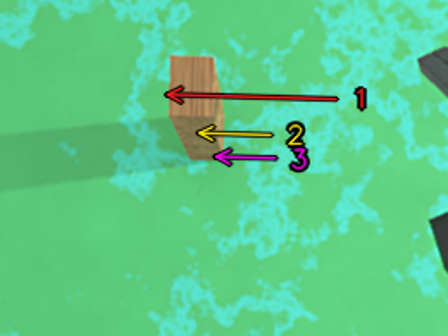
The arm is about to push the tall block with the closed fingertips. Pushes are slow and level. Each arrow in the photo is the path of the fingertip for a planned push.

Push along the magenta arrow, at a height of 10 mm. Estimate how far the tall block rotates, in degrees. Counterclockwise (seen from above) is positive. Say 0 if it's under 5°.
-25
